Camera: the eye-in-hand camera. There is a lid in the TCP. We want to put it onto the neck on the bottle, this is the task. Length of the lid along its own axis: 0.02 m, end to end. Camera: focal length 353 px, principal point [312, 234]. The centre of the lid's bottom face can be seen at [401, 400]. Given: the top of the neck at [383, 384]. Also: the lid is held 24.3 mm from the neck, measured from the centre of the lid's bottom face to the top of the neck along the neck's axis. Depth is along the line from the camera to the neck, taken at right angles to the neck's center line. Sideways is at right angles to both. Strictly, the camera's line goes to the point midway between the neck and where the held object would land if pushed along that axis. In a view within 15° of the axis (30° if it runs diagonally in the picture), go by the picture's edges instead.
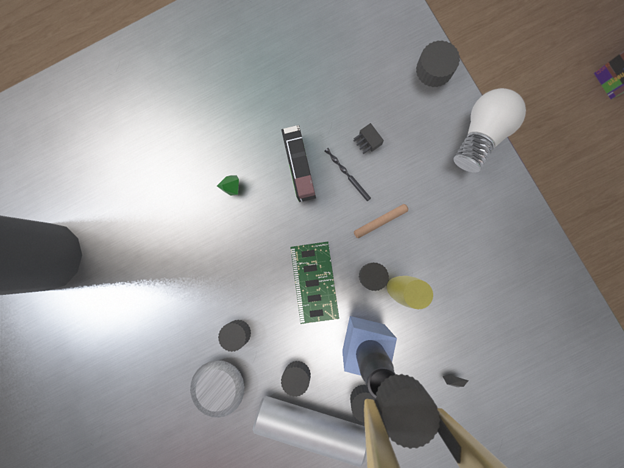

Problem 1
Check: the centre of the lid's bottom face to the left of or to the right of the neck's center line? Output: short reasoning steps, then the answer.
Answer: Leading end at [401, 400], neck at [383, 384]
Gap along the axis ≈ 24.3 mm
Pushed straight on, it lands at [393, 384]
Its miss has a component of 9.3 px right
Scale that way ≈ 1.8 px/mm
Offset = 9.3 / 1.8 = 5.2 mm
So: Right
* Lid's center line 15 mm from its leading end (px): [407, 413]
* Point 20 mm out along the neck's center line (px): [388, 397]
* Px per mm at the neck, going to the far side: 1.9
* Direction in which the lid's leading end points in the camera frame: [0.06, 0.09, 0.99]
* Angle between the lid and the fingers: 0 degrees
